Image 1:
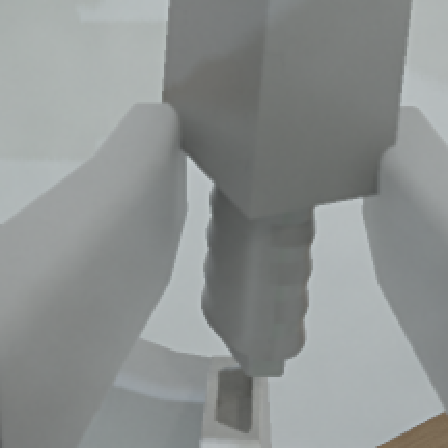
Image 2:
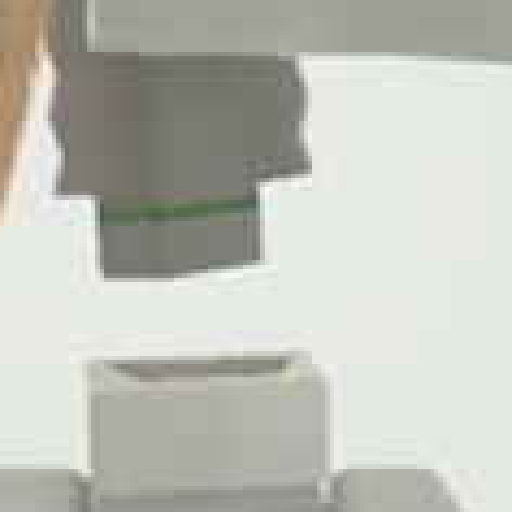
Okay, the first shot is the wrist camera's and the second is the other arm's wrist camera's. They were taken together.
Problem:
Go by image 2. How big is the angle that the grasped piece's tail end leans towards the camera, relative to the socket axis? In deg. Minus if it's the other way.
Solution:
-3
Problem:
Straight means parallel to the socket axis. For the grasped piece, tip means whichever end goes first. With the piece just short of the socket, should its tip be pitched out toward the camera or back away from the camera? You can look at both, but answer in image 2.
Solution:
Back away from the camera
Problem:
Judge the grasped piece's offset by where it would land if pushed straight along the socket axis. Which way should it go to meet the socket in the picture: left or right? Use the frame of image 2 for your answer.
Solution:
Right
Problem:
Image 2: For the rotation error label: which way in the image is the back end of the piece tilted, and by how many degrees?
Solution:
Left, 3°
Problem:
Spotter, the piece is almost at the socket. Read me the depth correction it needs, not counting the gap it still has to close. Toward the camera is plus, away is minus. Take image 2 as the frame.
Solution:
+1.7 mm
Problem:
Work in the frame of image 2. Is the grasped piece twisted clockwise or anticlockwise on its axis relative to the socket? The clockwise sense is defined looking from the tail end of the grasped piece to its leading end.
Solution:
Anticlockwise
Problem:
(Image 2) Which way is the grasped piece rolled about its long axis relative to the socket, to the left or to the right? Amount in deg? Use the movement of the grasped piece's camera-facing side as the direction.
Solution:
30° right
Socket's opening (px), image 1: [234, 394]
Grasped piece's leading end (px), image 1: [248, 352]
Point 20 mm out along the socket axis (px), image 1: [238, 269]
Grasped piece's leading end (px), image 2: [193, 269]
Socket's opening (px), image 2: [204, 367]
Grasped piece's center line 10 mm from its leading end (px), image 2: [184, 124]
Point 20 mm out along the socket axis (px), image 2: [201, 74]
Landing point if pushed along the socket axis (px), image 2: [194, 361]
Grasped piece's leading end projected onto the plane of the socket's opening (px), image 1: [247, 392]
